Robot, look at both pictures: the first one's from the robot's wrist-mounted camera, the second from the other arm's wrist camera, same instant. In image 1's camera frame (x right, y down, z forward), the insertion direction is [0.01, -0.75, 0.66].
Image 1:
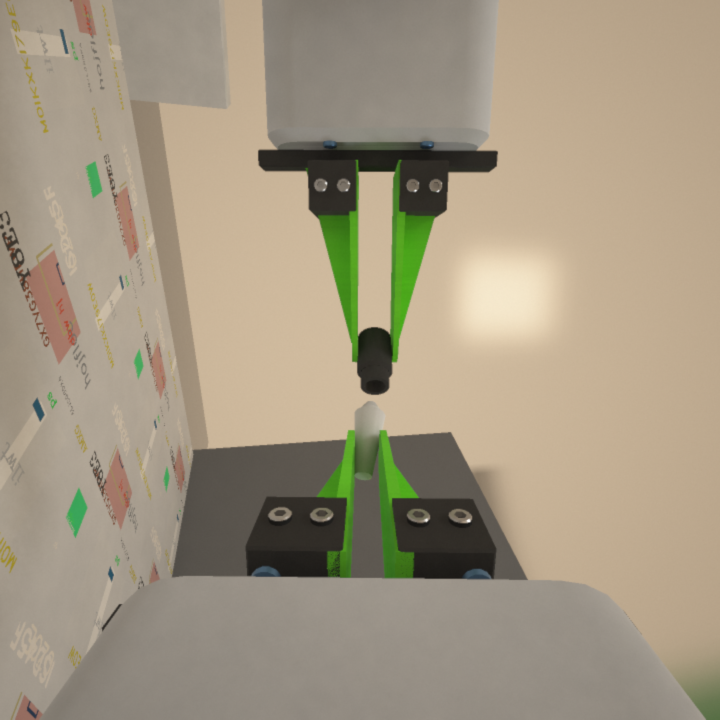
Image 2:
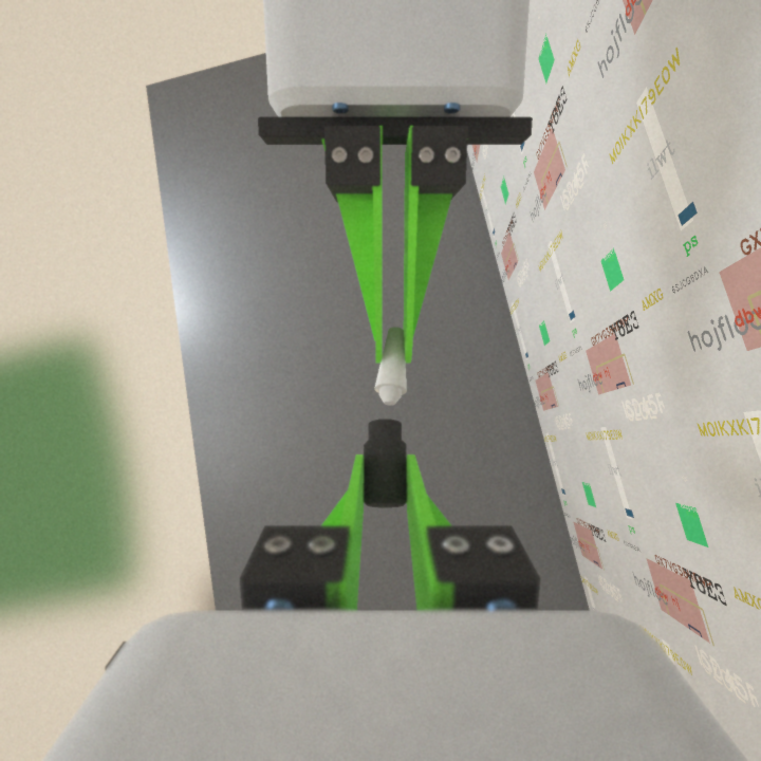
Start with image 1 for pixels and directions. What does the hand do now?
Swing the held insert's back end 5° to the right, pivoting on its leading end. Shift the held insert 1.6 mm to the right and 0.6 mm toward the viewer. Then slide it straight in.
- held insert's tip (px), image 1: [371, 403]
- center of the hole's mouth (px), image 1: [375, 386]
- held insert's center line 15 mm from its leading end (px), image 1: [367, 438]
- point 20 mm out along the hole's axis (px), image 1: [375, 430]
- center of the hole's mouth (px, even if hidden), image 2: [384, 424]
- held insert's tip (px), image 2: [389, 403]
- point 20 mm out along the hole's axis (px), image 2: [384, 371]
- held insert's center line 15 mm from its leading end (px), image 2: [392, 365]
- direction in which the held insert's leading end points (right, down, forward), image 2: [-0.09, 0.91, -0.40]
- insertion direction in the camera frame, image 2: [0.00, 0.92, -0.40]
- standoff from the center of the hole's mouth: 7.9 mm
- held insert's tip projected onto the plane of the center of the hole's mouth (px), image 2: [389, 424]
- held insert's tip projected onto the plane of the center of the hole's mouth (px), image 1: [370, 387]
